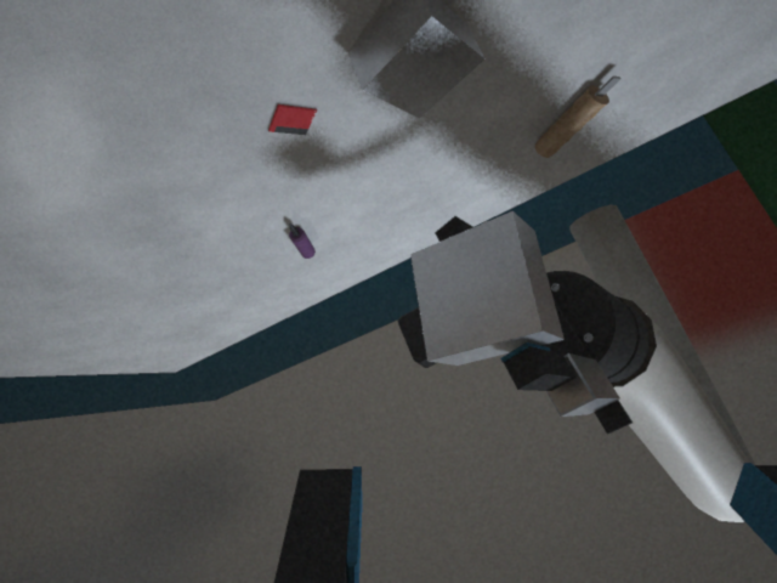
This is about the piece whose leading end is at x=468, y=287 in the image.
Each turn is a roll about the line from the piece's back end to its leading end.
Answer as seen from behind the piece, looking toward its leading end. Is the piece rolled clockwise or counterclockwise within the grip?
Counterclockwise

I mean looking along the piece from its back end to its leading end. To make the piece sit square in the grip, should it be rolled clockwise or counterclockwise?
Clockwise

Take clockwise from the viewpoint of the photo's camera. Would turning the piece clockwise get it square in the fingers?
No

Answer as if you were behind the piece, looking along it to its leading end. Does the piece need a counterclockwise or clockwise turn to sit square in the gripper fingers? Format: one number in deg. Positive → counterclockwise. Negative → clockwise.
-17
